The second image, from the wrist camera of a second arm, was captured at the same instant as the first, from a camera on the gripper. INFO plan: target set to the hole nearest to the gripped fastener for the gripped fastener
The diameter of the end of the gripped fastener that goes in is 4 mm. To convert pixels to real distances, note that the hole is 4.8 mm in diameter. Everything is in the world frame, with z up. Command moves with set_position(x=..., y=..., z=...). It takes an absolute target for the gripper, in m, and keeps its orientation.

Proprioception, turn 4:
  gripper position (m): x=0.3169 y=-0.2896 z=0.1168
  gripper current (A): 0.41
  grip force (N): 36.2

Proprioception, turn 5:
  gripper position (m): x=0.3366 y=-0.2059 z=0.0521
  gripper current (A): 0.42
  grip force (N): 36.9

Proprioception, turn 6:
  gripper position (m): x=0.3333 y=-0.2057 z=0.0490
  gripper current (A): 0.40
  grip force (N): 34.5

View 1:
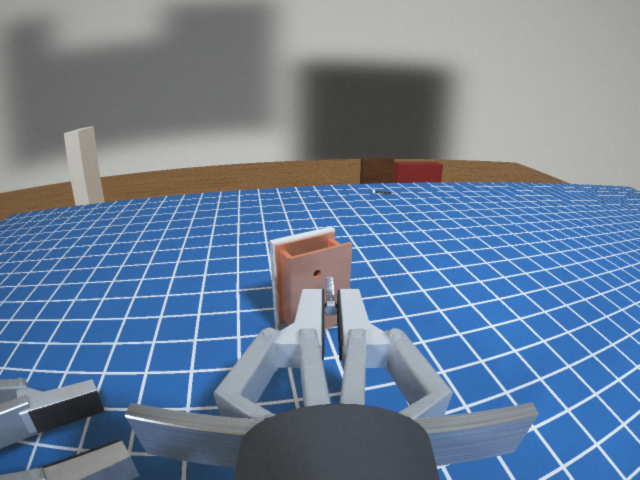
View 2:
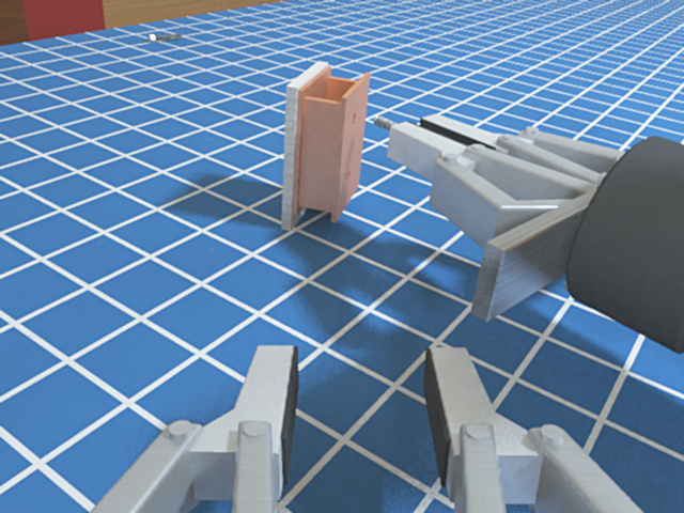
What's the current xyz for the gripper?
x=0.3333 y=-0.2057 z=0.0490
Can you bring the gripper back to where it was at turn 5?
set_position(x=0.3366, y=-0.2059, z=0.0521)
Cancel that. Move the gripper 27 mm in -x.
set_position(x=0.3063, y=-0.2057, z=0.0490)
